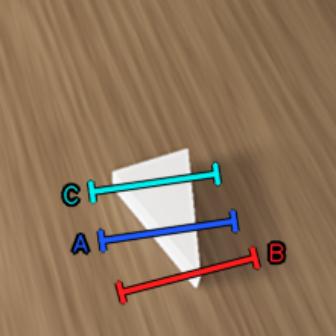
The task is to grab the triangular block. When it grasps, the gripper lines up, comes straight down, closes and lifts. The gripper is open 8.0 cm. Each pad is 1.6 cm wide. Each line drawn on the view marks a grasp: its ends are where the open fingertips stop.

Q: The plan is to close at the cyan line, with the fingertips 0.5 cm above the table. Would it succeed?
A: Yes.
